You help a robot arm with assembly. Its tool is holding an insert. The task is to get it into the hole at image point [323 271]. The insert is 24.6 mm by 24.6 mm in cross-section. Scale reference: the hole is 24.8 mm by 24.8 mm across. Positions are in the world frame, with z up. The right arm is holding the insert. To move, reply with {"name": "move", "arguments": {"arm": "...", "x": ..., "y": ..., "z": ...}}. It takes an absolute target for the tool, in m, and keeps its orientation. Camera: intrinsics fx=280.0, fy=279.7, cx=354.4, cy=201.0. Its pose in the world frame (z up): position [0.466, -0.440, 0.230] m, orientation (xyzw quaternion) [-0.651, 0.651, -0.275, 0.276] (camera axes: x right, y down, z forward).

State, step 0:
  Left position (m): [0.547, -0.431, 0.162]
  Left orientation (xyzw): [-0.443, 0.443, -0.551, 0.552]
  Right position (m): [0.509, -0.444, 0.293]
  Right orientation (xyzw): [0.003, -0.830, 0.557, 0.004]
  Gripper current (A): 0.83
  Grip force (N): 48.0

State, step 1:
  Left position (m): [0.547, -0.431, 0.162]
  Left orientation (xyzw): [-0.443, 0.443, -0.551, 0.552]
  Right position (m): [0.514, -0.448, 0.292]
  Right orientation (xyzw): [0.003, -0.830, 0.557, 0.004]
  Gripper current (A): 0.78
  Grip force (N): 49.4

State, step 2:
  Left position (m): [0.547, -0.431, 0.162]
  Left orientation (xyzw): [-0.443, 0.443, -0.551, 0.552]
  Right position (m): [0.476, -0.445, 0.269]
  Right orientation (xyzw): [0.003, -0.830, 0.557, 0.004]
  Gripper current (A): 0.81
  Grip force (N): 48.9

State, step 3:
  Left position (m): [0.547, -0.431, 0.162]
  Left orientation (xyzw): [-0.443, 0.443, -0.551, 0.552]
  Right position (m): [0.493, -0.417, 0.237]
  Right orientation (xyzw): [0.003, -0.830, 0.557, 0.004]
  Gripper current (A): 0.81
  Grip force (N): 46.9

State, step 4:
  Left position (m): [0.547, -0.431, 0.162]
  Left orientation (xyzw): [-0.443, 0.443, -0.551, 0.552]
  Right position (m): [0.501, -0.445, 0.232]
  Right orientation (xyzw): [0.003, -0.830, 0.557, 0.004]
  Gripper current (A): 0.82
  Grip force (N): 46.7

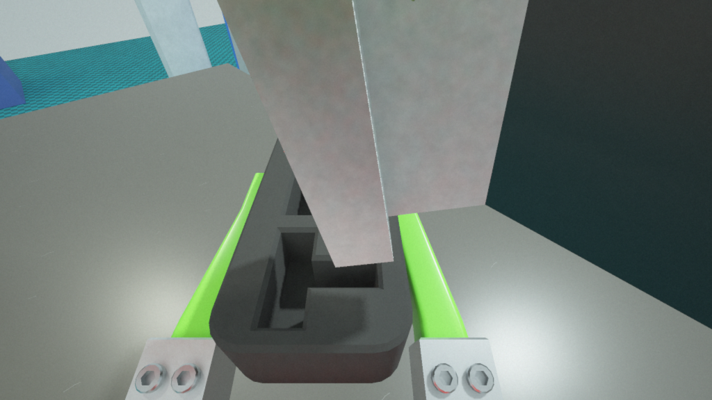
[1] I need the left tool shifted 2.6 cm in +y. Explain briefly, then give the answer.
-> Now at [0.547, -0.431, 0.162]
Move by [0.000, 0.026, 0.000]
x: 0.547 + 0.000 = 0.547
y: -0.431 + 0.026 = -0.405
z: 0.162 + 0.000 = 0.162
Final answer: {"name": "move", "arguments": {"arm": "left", "x": 0.547, "y": -0.405, "z": 0.162}}

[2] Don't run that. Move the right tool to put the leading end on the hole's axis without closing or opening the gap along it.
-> {"name": "move", "arguments": {"arm": "right", "x": 0.500, "y": -0.429, "z": 0.232}}
